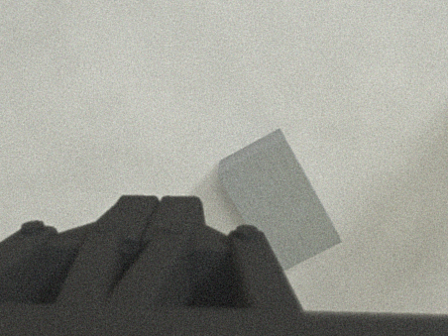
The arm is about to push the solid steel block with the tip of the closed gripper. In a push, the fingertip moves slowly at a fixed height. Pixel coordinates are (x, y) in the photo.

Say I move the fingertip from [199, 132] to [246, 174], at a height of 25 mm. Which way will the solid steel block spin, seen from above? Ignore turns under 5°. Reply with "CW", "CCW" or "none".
none
